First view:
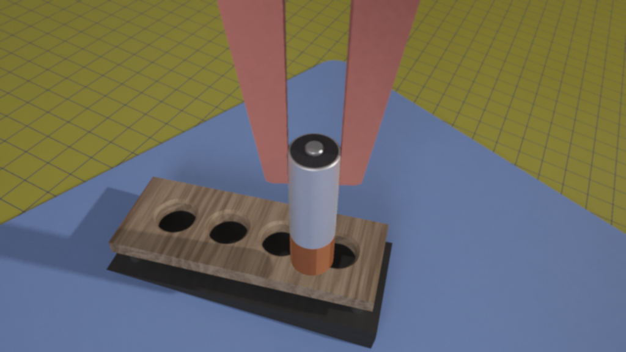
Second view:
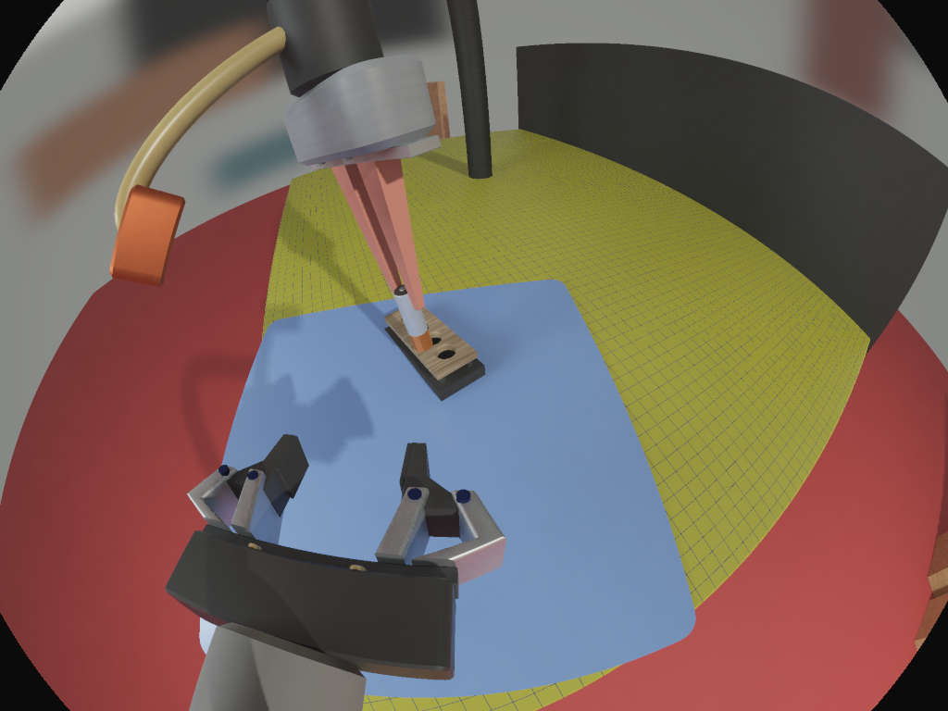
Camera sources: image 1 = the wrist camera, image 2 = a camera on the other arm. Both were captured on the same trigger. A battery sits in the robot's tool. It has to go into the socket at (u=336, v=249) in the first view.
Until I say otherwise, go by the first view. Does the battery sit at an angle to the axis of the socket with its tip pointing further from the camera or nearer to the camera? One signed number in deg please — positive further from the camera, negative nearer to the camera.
2.9
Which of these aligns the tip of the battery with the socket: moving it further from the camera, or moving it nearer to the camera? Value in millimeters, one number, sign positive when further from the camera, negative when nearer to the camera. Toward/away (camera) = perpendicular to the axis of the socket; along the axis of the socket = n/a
12
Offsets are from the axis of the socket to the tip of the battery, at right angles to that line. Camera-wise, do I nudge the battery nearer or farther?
farther
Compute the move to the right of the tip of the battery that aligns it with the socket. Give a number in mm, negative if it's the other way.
8
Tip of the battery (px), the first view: [311, 257]
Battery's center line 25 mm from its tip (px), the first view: [312, 210]
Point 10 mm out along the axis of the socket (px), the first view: [338, 232]
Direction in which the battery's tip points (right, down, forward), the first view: [-0.01, 0.68, 0.73]
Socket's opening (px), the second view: [445, 351]
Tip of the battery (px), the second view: [423, 345]
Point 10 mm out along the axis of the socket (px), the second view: [443, 341]
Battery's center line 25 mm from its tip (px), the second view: [413, 319]
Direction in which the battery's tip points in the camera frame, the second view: [0.18, 0.71, 0.68]
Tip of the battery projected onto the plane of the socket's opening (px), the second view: [426, 355]
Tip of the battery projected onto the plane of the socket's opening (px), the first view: [310, 276]
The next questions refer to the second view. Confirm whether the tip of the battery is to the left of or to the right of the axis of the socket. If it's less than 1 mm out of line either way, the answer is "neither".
Left
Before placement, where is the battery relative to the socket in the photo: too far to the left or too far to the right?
It's too far to the left.
